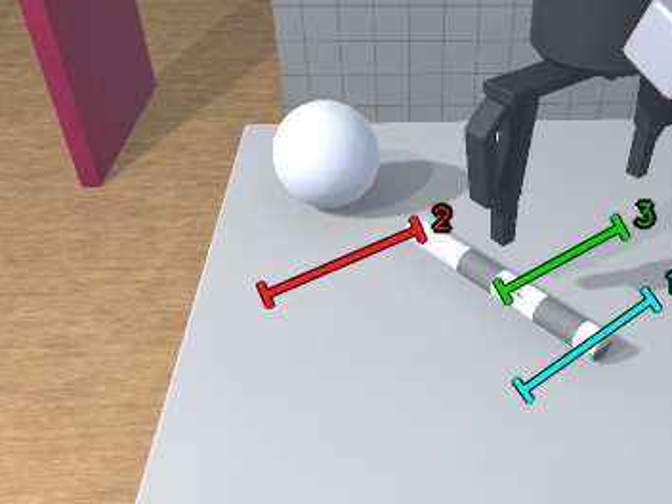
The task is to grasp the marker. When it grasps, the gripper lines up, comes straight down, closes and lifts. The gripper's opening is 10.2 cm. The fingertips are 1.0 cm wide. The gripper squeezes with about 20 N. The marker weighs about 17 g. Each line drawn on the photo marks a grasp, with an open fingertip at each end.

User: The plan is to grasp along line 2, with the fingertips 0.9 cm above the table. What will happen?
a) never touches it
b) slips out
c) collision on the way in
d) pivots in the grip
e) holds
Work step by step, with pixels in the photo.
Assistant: Open fingertips: (265, 294) and (417, 229)
Way in: a finger hits the marker at (418, 221).
Answer: c
